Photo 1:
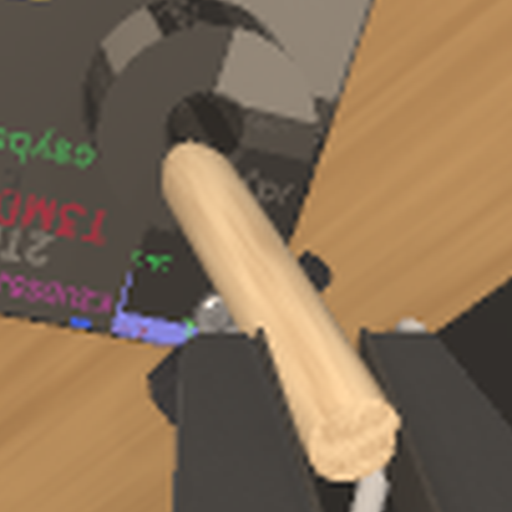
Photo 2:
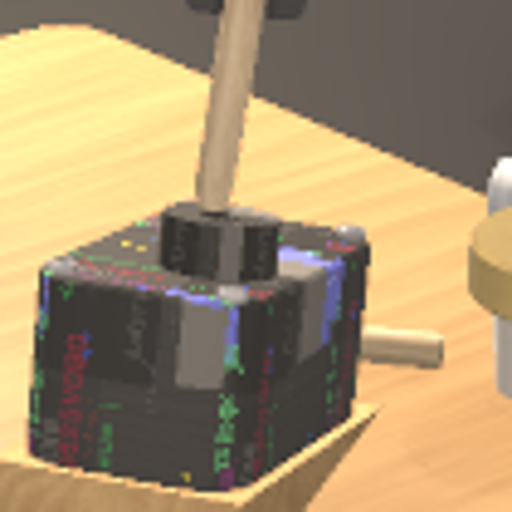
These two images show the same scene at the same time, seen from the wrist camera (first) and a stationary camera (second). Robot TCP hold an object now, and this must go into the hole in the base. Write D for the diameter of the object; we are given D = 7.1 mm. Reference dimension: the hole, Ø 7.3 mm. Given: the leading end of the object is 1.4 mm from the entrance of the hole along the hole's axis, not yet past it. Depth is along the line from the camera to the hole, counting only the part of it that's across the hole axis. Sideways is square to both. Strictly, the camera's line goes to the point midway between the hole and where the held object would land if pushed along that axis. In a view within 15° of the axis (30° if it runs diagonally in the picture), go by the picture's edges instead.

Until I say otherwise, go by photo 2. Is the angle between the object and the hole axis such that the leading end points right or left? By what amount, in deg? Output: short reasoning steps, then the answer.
Leading end at (210, 208)
30 mm back along its center line: (238, 39)
If it were straight, that would be at (226, 36)
The difference has a component of 12.0 px right
At about 5.68 px/mm, that's 12.0 / 5.68 = 2.1 mm
Its back end leans asin(2.1 / 30) = 4° that way, so its leading end points left
=> 4 deg left
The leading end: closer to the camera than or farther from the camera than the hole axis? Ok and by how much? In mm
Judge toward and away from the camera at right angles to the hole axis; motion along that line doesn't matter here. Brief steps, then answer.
Photo 2: leading end at (210, 208), hole at (222, 214)
Photo 1: leading end at (188, 165), hole at (207, 133)
Let g be the gap along the axis, d the offset away from photo 2's camera, and s the offset to the right in photo 2
s ≈ -2.2 mm
In photo 2 it looks 0.9 mm out along the axis: 0.98 g + 0.18 d = 0.9
In photo 1 it looks 1.8 mm out along the axis: 0.41 g - 0.82 d + 0.4 s = 1.8
Solving: g = 1.4 mm, d = -2.6 mm
=> 2.6 mm closer
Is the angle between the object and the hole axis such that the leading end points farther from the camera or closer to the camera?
farther
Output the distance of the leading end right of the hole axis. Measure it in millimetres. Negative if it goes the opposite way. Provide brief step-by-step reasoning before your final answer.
Leading end at (210, 208), hole at (222, 214)
Gap along the axis ≈ 1.4 mm
Pushed straight in, it lands at (209, 216)
Its miss has a component of 12.5 px left
Scale that way ≈ 5.57 px/mm
Offset = 12.5 / 5.57 = 2.2 mm
=> -2.2
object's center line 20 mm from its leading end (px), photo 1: (248, 262)
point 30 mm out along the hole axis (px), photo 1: (282, 270)
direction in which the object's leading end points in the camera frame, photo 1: [-0.15, -0.58, 0.80]
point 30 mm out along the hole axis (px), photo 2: (238, 44)
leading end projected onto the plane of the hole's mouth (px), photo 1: (185, 159)
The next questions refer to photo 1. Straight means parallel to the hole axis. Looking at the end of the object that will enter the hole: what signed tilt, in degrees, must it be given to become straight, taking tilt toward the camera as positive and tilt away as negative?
-4°
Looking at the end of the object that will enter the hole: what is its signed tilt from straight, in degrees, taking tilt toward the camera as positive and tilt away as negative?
4°
